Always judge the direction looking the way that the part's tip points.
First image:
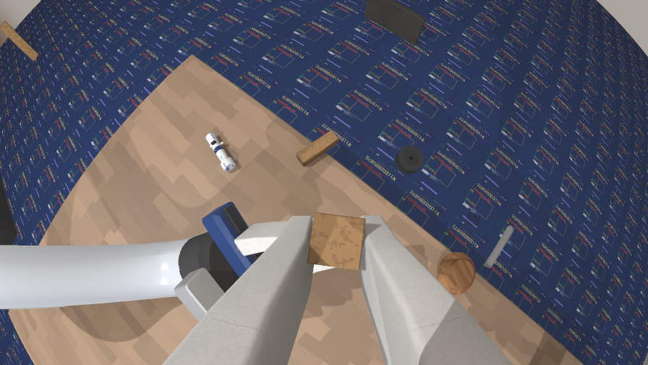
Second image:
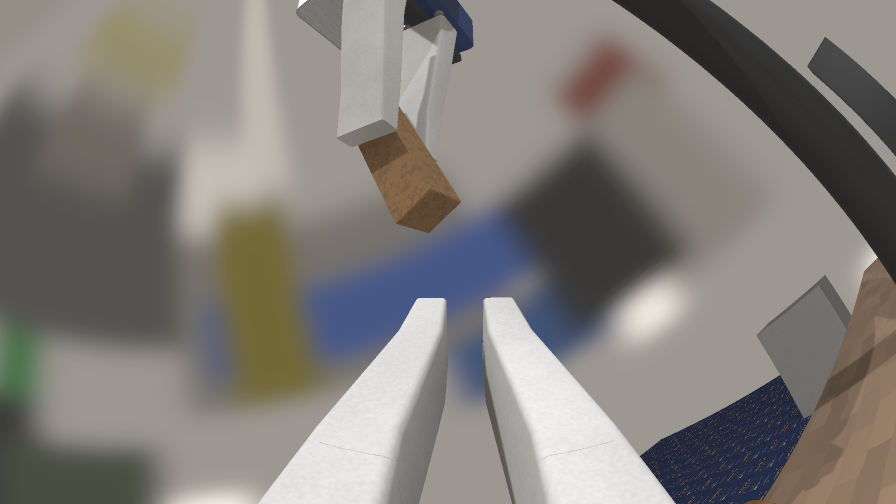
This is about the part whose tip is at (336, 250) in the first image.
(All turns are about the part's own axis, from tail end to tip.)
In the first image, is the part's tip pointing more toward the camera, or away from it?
Away

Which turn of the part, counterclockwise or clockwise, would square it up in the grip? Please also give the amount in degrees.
Counterclockwise, 8°

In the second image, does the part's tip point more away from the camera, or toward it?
Toward
